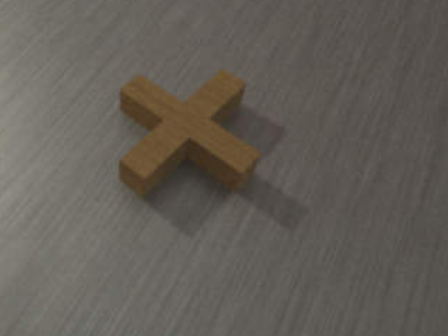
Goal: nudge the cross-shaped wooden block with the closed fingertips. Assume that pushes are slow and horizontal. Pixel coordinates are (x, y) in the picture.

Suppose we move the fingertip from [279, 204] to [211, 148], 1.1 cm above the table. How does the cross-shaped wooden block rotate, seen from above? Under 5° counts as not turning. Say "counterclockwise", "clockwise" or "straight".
straight

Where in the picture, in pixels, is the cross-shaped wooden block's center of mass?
[184, 129]

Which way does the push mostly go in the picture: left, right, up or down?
left
